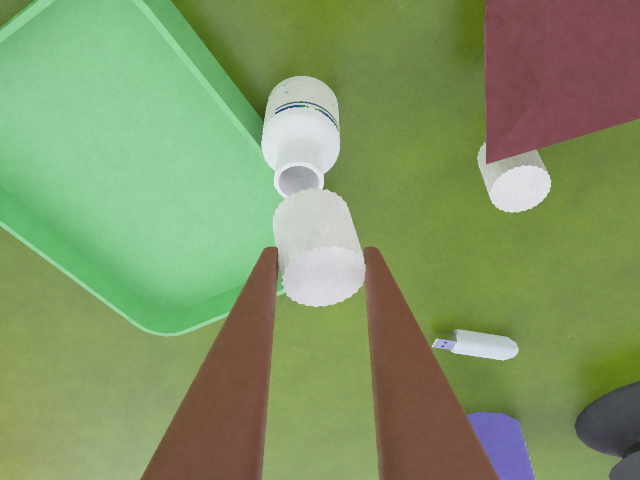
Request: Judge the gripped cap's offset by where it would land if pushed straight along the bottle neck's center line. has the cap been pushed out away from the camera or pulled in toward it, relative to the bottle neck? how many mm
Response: pulled in toward the camera, 3.2 mm

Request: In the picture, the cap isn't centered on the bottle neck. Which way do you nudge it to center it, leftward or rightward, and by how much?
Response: Leftward, 4.2 mm

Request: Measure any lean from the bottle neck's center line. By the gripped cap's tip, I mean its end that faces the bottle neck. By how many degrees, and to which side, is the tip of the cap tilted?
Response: 9.4° to the left

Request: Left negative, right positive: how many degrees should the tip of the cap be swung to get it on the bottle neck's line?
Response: 9.4°
